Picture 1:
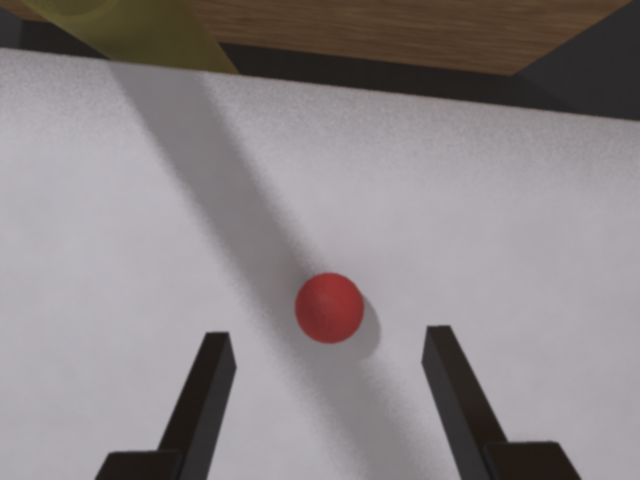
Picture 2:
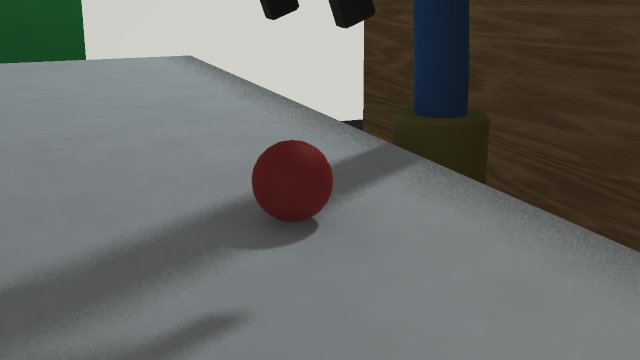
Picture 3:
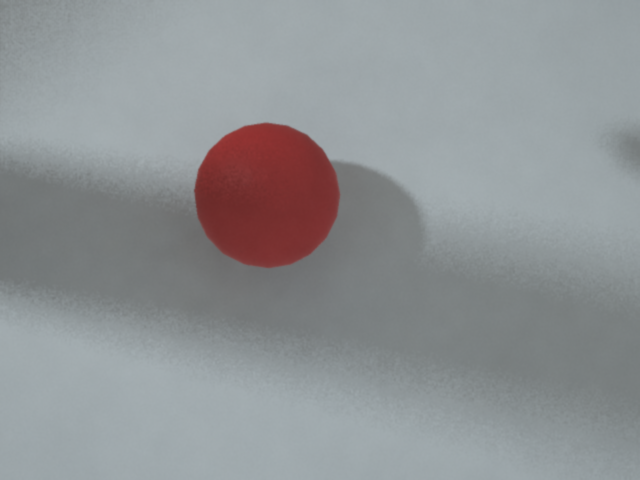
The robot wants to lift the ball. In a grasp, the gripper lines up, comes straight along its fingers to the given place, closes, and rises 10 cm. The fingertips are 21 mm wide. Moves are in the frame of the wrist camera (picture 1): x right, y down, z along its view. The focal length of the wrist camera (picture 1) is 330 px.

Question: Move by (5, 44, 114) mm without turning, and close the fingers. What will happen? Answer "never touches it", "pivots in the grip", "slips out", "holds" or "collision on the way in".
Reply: never touches it

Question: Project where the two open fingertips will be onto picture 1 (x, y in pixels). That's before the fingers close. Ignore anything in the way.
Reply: (279, 356) and (383, 353)

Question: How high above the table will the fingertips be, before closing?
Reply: 17 mm
